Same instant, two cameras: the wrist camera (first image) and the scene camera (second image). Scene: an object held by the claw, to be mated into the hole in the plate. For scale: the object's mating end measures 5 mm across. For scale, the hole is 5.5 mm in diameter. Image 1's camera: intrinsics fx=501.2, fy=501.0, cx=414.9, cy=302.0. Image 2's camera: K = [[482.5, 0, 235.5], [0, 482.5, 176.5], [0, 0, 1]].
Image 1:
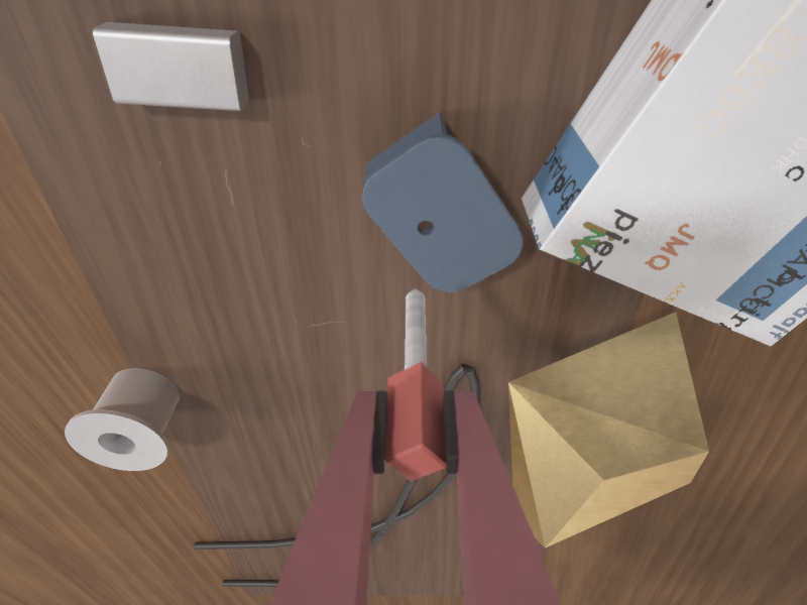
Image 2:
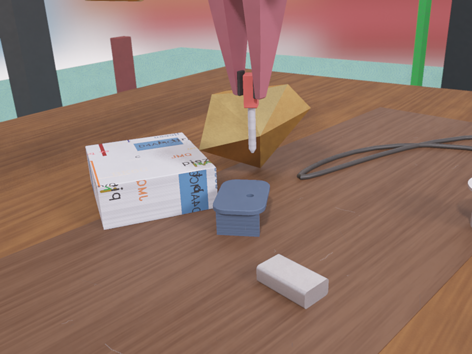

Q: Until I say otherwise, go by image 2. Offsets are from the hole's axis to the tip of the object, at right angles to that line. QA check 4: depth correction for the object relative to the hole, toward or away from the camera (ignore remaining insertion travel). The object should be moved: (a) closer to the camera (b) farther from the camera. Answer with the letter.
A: b
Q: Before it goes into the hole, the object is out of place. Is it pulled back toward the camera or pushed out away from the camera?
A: Pulled back
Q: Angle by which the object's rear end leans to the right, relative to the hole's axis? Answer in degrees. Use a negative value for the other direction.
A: 0
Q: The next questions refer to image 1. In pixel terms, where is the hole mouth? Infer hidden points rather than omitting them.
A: (425, 228)
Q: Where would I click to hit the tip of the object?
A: (415, 291)
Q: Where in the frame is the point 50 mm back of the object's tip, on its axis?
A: (416, 450)
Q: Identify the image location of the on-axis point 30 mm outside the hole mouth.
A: (427, 284)
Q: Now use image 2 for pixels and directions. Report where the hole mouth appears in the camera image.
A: (250, 195)
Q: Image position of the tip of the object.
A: (252, 152)
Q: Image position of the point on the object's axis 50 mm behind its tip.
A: (250, 78)
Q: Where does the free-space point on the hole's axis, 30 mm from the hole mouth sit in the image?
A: (249, 156)
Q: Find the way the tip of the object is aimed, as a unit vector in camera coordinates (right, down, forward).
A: [0.04, 0.92, 0.38]
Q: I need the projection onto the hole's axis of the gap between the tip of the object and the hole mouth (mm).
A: 33.3 mm
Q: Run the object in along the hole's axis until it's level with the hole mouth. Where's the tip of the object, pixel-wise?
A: (253, 196)
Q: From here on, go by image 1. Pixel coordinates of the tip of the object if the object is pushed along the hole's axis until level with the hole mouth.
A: (415, 227)
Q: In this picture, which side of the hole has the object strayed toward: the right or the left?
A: It has strayed toward the left.
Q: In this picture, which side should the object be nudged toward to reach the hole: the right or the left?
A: It should be nudged toward the right.
